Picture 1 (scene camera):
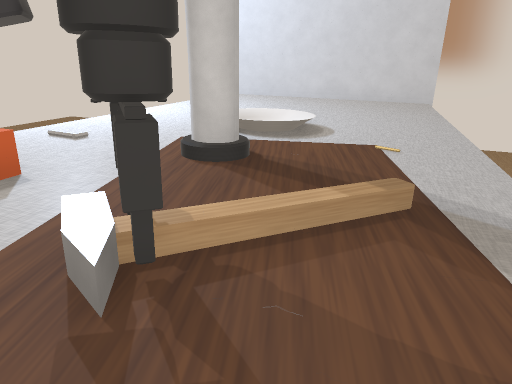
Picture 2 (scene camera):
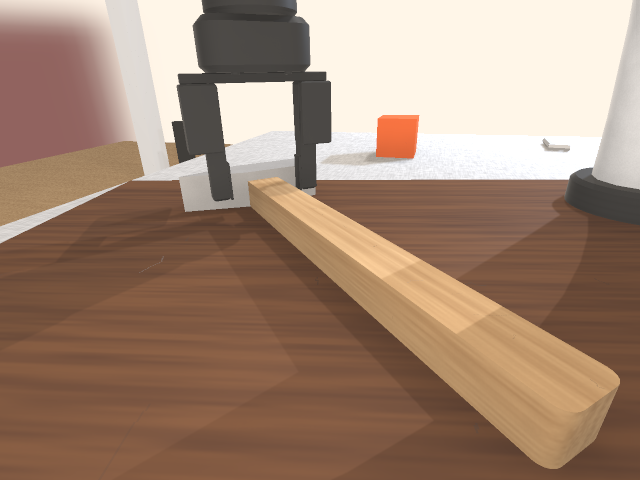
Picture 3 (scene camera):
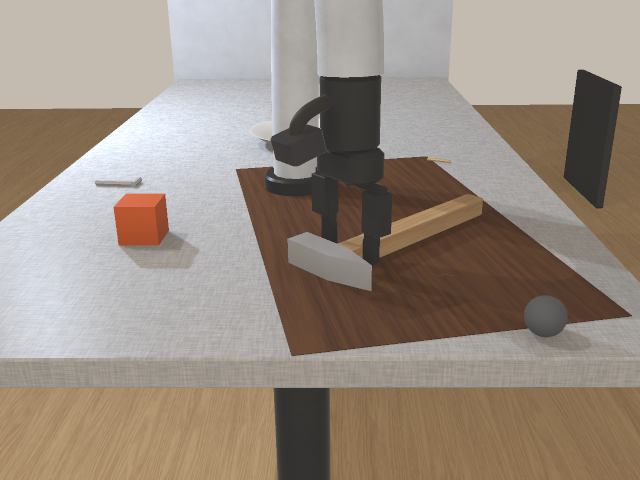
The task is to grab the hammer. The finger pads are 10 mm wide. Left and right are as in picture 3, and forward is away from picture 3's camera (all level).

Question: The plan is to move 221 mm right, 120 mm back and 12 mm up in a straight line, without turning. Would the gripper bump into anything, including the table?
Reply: Yes.
